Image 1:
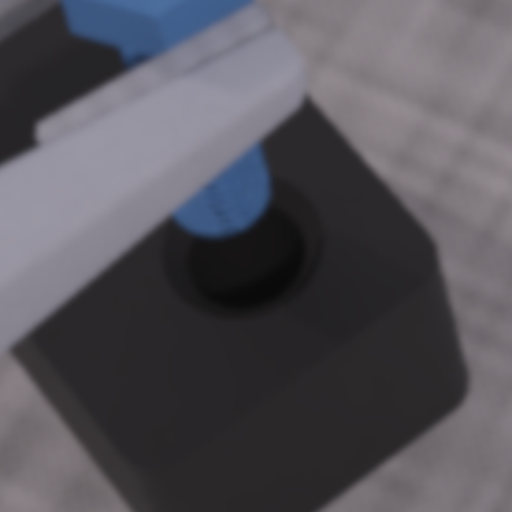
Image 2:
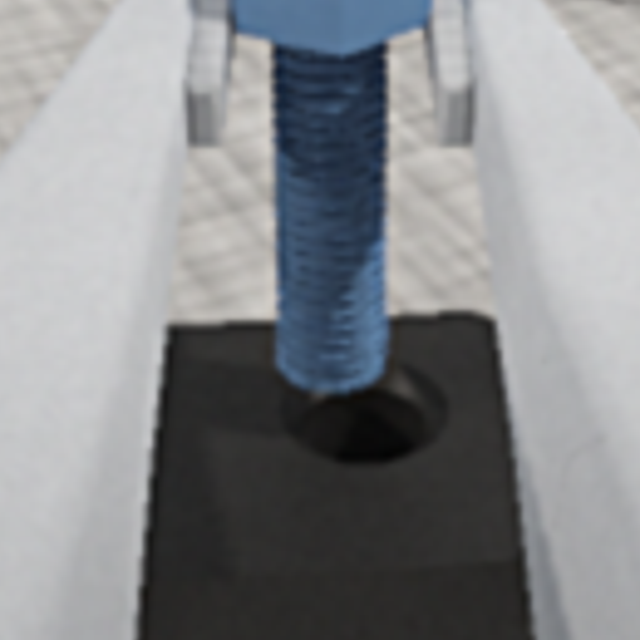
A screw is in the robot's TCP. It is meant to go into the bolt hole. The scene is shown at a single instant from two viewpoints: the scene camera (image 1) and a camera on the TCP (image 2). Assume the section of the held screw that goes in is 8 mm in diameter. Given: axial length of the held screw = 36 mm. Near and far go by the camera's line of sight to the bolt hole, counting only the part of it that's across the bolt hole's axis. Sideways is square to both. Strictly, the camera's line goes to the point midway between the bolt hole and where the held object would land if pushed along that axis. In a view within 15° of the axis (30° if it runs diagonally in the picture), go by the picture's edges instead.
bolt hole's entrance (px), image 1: (243, 245)
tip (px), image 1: (219, 193)
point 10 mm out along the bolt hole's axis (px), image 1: (220, 181)
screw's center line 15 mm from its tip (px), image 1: (190, 87)
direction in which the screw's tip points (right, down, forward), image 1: [0.04, 0.58, 0.81]
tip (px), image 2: (331, 362)
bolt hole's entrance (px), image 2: (364, 409)
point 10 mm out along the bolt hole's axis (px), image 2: (364, 307)
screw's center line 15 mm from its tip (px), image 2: (330, 192)
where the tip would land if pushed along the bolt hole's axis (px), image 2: (332, 408)
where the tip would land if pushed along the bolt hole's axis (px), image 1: (229, 222)
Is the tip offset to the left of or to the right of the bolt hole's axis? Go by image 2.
left
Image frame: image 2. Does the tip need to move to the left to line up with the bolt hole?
no
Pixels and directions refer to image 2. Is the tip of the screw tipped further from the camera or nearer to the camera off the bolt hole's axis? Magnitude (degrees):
nearer, 2 deg
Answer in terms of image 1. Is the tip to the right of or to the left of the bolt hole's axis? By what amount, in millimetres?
left, 0.4 mm
